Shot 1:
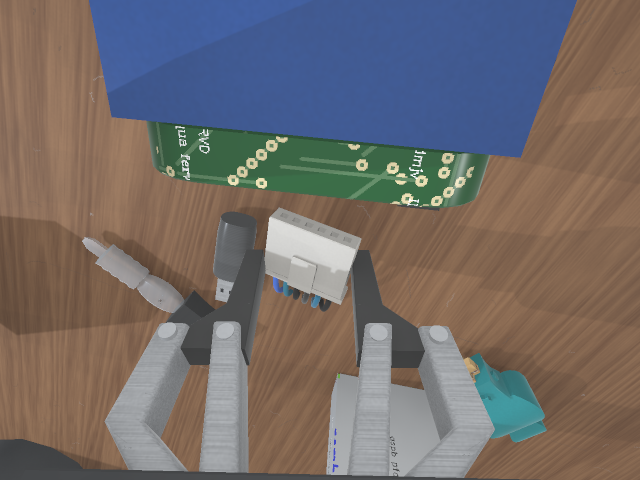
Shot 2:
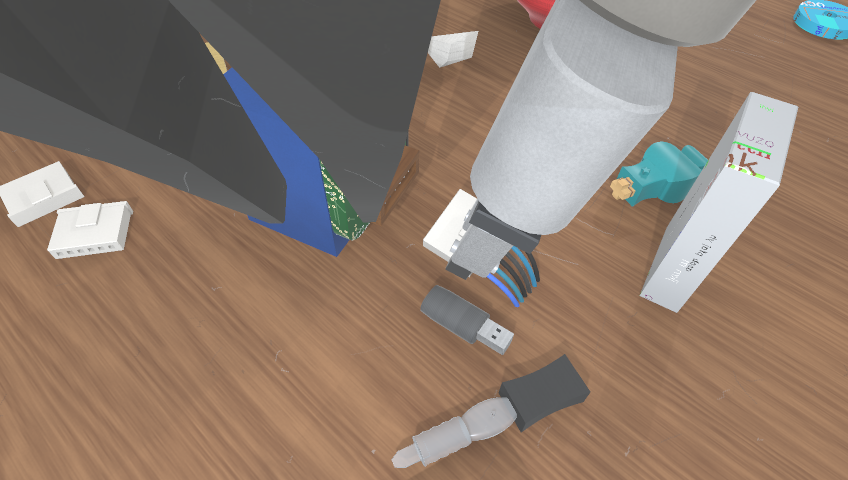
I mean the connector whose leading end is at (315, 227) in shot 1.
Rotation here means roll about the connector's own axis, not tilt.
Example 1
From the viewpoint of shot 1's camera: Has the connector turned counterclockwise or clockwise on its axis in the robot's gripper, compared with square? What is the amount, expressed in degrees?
Clockwise, 20°

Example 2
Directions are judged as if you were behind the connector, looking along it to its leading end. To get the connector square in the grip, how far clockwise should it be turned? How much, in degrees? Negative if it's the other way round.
20

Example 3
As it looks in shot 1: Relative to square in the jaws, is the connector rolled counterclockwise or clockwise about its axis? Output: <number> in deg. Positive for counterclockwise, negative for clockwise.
-20
